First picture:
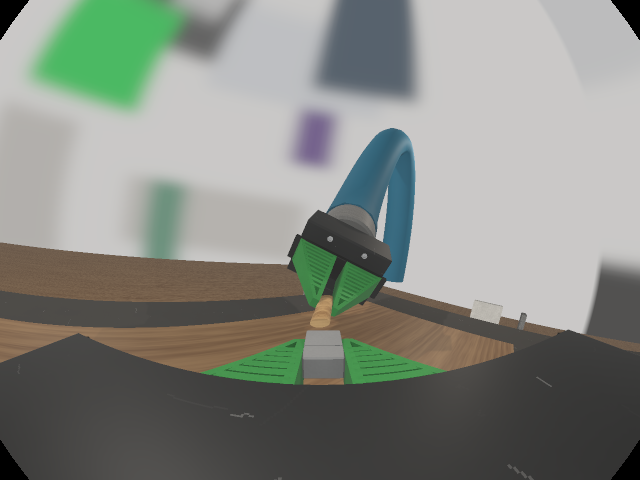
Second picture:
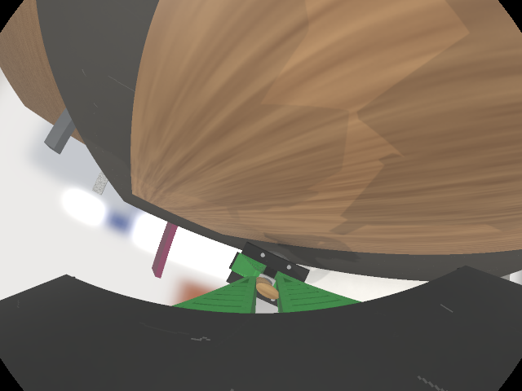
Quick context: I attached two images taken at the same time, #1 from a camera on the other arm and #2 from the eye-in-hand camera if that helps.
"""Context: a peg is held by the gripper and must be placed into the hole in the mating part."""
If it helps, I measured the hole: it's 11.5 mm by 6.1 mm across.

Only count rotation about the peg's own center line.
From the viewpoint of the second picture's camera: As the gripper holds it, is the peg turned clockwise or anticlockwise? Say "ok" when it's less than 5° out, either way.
Clockwise
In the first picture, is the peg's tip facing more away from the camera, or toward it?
Toward
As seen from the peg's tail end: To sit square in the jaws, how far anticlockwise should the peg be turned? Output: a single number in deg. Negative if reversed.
32
